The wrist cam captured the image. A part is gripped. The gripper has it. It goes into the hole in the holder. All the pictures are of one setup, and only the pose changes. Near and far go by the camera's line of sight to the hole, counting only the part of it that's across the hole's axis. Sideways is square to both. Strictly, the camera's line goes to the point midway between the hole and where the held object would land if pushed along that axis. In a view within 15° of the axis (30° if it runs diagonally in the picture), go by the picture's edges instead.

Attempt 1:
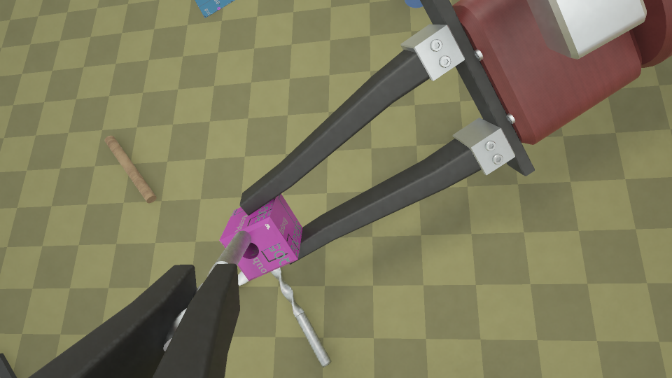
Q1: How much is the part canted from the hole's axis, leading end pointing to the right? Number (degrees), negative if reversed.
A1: 4
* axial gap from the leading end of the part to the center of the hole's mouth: 0.8 mm

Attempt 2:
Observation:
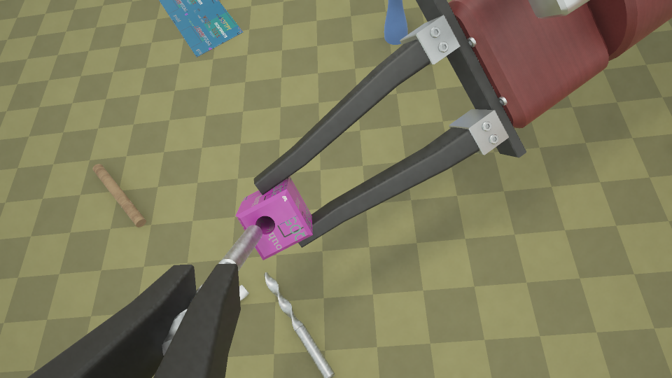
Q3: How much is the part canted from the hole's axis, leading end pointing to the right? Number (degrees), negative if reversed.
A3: 8
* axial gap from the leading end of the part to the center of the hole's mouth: 6.5 mm
